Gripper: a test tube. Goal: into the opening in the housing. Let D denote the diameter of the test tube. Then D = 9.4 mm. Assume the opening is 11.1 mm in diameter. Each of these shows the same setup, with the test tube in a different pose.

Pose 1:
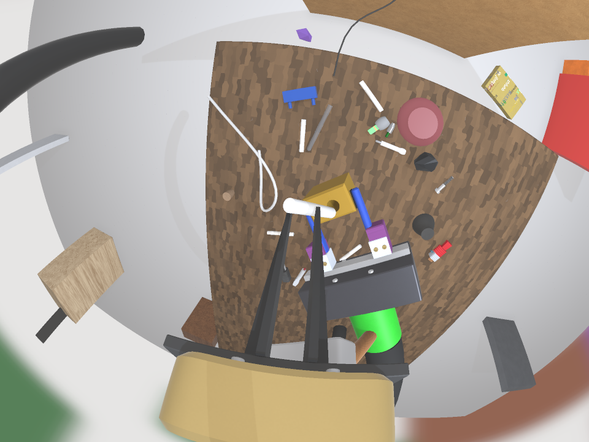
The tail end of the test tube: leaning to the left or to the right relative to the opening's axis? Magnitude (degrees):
22° left

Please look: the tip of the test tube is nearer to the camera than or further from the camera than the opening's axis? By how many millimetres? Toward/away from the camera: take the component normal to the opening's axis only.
5.3 mm further
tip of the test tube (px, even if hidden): [331, 212]
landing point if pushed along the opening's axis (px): [331, 211]
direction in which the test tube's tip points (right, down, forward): [0.52, 0.04, 0.85]

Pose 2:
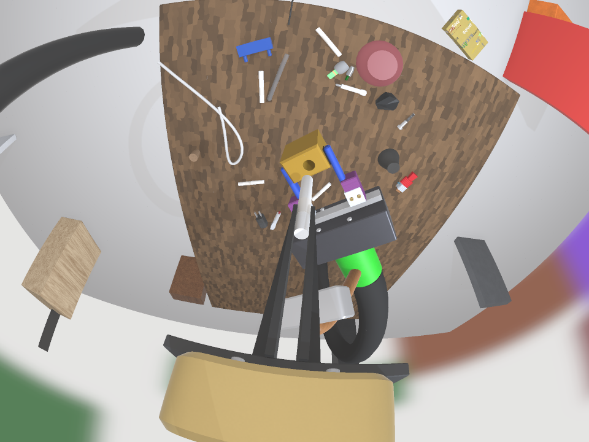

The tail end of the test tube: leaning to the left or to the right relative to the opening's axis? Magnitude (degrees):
0°

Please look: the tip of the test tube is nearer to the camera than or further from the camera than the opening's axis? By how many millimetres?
0.0 mm

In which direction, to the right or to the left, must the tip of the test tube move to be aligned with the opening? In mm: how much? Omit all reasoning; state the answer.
0.0 mm
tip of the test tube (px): [307, 179]
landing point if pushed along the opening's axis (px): [308, 165]
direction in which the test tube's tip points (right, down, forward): [0.10, -0.65, 0.76]
